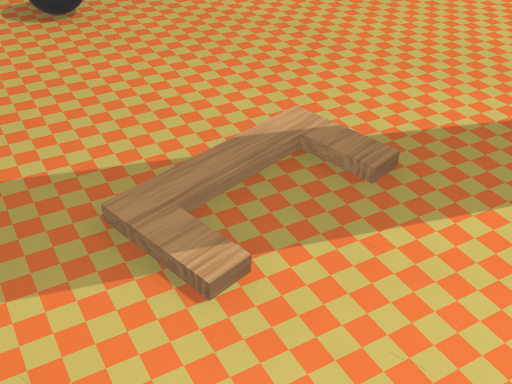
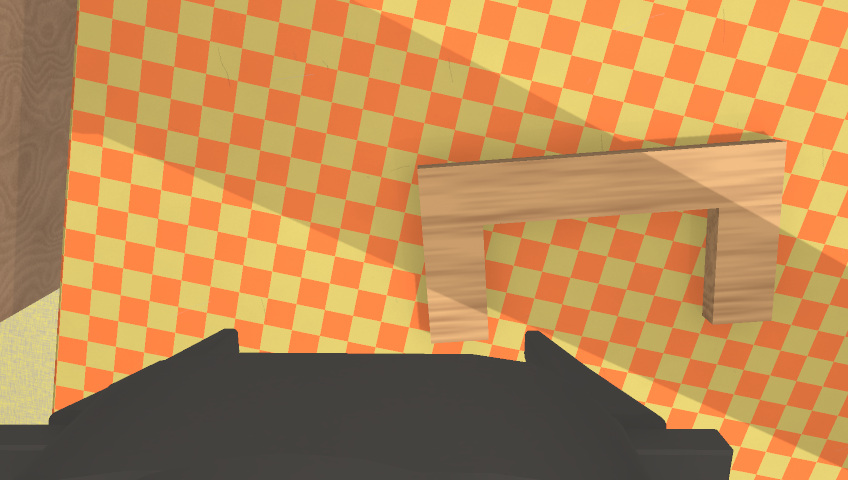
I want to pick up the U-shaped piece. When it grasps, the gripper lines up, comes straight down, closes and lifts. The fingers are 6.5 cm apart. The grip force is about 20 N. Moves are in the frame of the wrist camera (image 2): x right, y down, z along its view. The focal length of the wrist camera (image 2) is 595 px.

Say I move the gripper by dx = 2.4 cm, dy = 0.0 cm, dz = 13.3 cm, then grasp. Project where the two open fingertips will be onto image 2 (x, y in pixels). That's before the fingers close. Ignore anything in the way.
(383, 290) and (527, 291)

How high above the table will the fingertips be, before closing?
0.6 cm

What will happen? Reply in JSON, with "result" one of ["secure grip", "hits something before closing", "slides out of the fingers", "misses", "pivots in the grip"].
{"result": "secure grip"}

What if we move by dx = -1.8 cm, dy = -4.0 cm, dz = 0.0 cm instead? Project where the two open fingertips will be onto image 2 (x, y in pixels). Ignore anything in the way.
(158, 166) and (444, 168)

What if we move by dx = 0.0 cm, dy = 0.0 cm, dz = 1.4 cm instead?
(256, 331) and (514, 333)
